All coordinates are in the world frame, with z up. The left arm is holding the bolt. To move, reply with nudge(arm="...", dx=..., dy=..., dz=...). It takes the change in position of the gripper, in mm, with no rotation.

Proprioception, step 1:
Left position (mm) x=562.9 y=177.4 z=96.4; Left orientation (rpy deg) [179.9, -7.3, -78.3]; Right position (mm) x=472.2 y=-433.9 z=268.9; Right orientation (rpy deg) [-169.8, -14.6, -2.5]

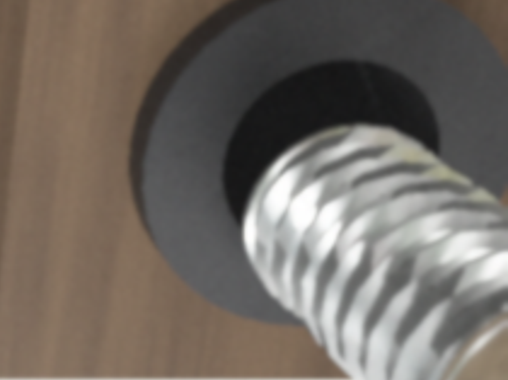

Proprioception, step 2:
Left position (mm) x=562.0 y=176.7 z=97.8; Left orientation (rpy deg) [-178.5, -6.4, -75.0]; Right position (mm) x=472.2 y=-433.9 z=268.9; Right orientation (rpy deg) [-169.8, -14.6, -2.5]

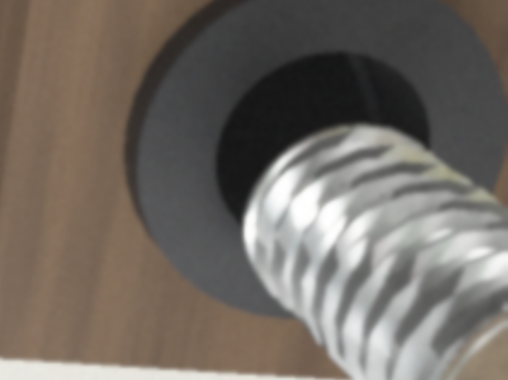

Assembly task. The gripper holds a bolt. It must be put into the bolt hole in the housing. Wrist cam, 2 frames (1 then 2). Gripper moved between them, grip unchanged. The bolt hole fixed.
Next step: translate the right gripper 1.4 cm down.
nudge(arm="right", dx=0.0, dy=0.0, dz=-14.0)
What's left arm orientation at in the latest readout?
[-178.5, -6.4, -75.0]
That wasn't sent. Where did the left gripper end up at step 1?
x=562.9 y=177.4 z=96.4
